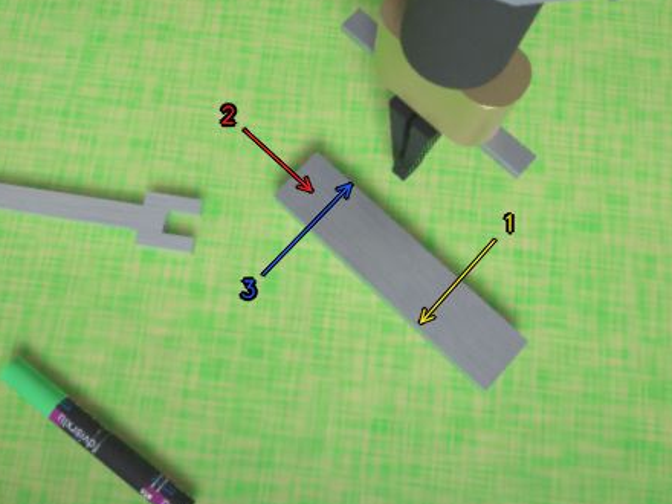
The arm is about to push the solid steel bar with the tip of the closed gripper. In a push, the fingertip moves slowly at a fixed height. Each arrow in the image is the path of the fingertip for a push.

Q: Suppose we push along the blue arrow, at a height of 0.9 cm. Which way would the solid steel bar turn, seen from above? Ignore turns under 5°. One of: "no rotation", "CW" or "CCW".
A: CW
